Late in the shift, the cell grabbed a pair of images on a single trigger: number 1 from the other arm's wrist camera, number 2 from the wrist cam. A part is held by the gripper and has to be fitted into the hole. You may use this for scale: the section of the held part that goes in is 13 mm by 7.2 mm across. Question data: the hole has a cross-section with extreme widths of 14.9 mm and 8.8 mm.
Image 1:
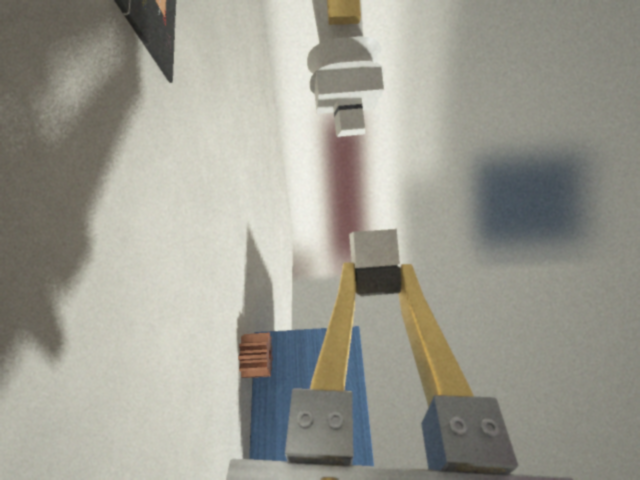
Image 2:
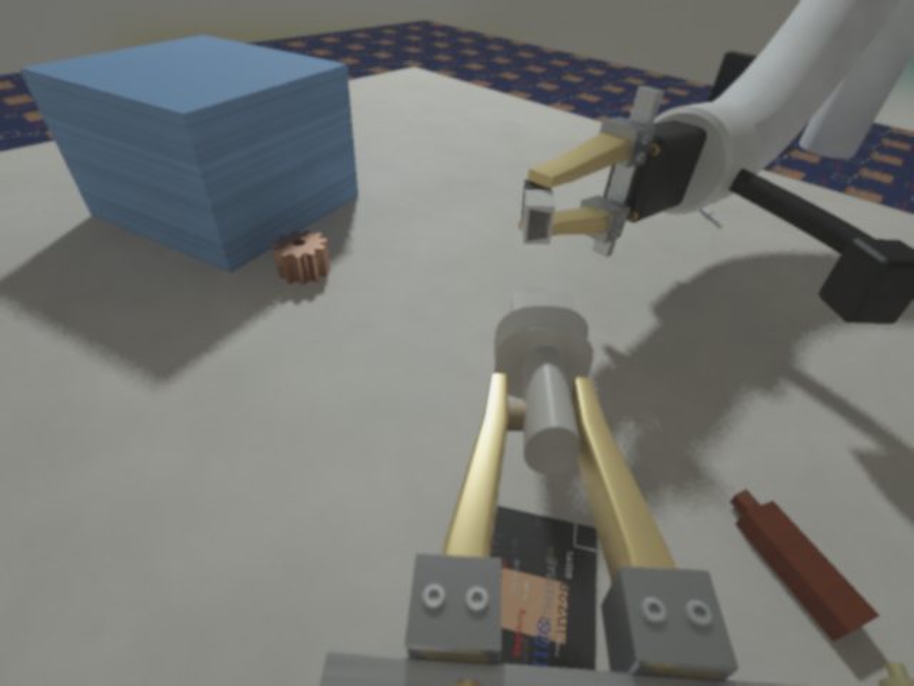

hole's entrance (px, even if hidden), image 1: (372, 231)
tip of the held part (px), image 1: (352, 132)
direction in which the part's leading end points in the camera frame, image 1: [0.11, 0.99, -0.04]
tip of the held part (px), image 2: (535, 298)
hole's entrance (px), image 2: (538, 225)
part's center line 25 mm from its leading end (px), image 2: (540, 348)
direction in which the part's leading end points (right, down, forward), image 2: [0.04, -0.70, 0.71]
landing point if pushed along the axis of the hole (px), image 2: (529, 234)
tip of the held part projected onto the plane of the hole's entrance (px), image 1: (360, 232)

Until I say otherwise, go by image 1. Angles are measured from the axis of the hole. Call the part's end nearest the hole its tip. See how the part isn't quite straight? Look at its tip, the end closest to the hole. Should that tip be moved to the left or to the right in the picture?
Left

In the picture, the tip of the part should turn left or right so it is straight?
left

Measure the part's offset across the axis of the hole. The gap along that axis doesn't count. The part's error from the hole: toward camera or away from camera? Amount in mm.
Away from camera, 2 mm.

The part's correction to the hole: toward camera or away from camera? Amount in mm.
Toward camera, 2 mm.
